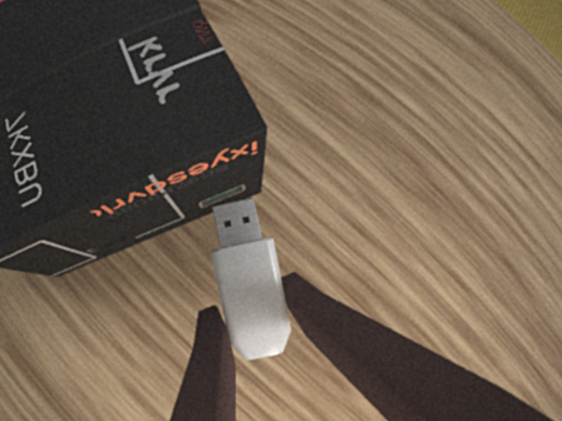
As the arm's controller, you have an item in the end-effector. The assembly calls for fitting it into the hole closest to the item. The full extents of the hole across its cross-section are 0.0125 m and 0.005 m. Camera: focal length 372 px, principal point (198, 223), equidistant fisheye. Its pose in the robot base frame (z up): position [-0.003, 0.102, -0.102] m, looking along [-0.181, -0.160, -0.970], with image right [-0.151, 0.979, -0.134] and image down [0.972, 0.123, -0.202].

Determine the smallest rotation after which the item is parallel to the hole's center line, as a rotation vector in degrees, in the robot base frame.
[6, -9, 10]

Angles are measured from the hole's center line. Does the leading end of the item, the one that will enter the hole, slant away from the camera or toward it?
toward

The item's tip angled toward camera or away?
toward

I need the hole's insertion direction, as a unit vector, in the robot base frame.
[-0.86, -0.50, 0.00]

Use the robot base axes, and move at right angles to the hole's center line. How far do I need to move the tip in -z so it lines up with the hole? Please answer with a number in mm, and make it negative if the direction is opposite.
-0.1

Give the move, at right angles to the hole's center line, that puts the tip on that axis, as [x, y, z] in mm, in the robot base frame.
[1.0, -1.7, 0.1]

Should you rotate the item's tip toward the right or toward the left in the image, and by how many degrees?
Toward the left, 11°

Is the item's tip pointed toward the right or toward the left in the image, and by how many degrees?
Toward the right, 11°
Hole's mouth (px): (222, 196)
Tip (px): (232, 202)
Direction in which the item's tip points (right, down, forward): [-0.21, -0.98, 0.04]
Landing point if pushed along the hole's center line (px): (228, 193)
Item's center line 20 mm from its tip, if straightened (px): (259, 267)
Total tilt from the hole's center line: 15°
